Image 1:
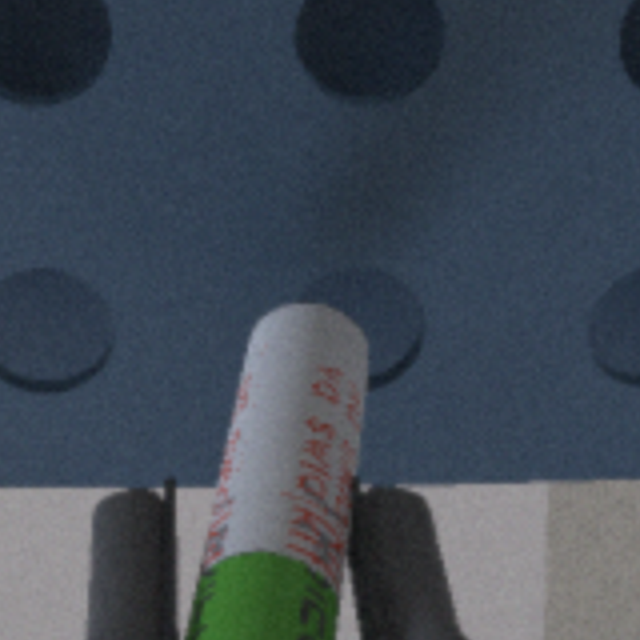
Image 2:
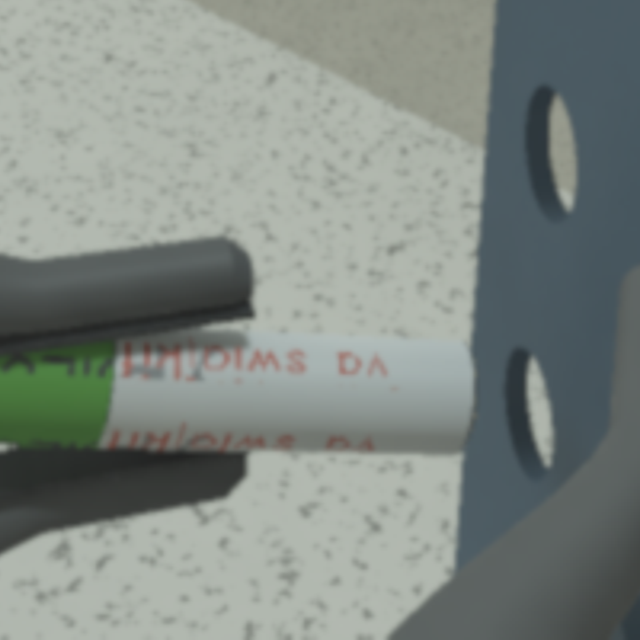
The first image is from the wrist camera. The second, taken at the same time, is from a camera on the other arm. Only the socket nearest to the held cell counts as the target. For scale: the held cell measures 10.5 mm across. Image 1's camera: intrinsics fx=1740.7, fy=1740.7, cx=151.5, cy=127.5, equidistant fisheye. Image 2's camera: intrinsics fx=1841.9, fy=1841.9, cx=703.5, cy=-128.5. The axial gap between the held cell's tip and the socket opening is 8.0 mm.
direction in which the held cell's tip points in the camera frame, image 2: [0.91, 0.15, 0.39]
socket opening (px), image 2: (527,414)
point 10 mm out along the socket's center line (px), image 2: (430,432)
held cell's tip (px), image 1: (309,350)
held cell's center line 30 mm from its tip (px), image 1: (271,580)
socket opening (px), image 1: (355,331)
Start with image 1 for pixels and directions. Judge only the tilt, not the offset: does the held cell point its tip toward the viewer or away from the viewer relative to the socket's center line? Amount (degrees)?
toward, 4 deg
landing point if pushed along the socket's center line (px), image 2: (539,384)
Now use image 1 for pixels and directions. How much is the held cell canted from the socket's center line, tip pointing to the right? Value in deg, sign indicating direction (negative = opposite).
11
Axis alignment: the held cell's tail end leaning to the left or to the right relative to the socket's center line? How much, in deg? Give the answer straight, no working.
left, 11 deg
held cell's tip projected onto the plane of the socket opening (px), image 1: (302,308)
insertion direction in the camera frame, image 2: [0.90, -0.04, 0.44]
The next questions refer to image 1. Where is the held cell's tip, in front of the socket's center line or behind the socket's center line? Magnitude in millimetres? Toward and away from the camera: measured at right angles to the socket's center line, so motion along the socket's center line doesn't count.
in front, 3.5 mm
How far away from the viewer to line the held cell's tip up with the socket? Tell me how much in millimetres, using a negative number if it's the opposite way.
3.5
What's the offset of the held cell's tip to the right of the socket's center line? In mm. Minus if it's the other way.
-4.4
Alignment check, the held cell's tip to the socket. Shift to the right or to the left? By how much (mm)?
right, 4.4 mm
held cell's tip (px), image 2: (461,398)
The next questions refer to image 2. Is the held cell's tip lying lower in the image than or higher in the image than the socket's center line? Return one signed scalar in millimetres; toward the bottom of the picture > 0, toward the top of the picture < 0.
-2.6
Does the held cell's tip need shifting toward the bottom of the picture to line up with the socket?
yes
